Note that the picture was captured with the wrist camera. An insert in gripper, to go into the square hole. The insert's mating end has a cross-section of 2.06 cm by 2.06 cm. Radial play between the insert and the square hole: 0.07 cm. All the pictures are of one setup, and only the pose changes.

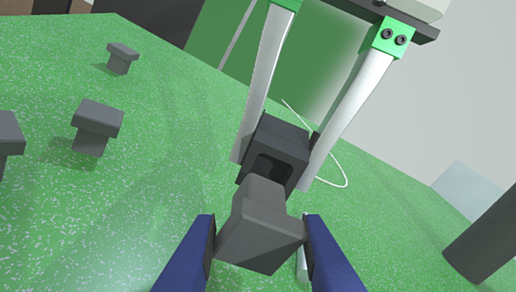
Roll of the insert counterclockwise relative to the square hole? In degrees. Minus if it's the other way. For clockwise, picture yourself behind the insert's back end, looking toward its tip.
-8
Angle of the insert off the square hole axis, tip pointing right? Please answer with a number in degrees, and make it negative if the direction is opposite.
-10
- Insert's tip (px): (258, 193)
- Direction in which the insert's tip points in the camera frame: [0.00, -0.53, 0.85]
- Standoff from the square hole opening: 20.0 mm

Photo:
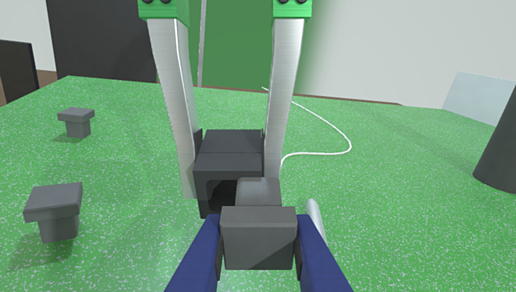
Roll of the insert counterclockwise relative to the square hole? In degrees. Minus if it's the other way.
0
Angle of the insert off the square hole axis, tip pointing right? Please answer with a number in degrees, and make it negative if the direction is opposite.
0
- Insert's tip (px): (258, 193)
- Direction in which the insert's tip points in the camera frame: [0.00, -0.53, 0.85]
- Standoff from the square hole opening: 0.2 mm

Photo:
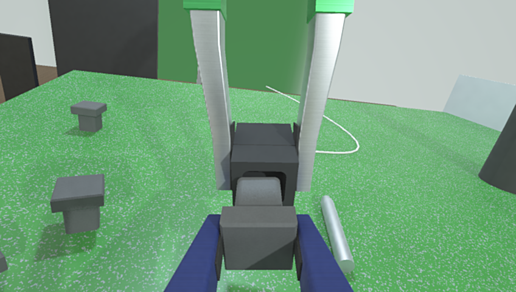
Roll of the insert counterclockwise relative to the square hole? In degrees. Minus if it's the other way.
1
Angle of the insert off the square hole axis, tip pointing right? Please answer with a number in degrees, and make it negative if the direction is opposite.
0
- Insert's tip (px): (258, 193)
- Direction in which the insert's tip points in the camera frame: [0.00, -0.53, 0.85]
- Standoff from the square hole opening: 3.6 mm

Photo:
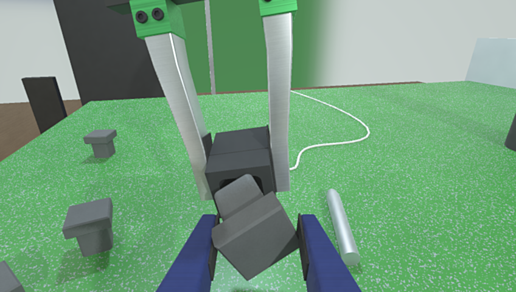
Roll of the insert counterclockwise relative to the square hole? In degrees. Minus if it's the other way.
15
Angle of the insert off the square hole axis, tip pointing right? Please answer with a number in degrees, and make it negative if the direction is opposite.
-20
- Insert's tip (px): (240, 196)
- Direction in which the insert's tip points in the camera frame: [-0.35, -0.45, 0.82]
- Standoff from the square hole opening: 6.1 mm

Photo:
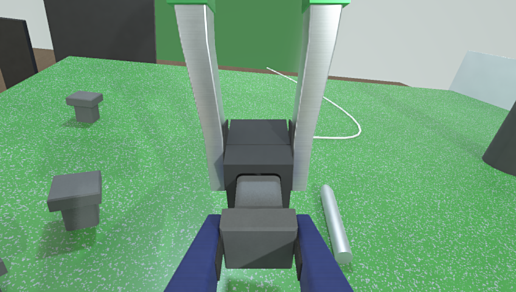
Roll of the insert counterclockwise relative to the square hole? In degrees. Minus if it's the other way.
0
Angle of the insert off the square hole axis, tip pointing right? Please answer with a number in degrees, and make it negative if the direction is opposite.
0
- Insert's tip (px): (258, 190)
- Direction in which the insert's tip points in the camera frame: [0.00, -0.59, 0.80]
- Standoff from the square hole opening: 1.4 mm

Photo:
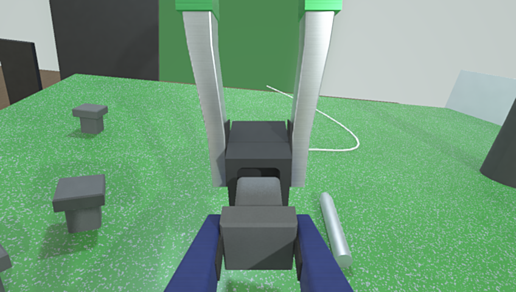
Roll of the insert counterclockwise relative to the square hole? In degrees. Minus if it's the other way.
0
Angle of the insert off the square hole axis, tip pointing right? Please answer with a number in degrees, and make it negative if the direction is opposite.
0
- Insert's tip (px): (258, 193)
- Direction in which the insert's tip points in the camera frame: [0.00, -0.53, 0.85]
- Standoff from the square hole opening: 6.8 mm

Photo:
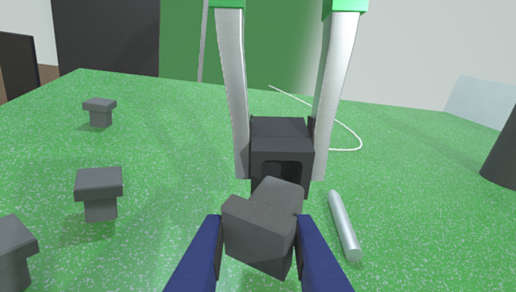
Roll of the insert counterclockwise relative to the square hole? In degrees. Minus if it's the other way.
2
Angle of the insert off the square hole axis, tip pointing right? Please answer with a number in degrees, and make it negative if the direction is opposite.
27
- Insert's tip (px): (283, 196)
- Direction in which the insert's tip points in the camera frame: [0.46, -0.45, 0.76]
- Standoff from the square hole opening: 14.9 mm
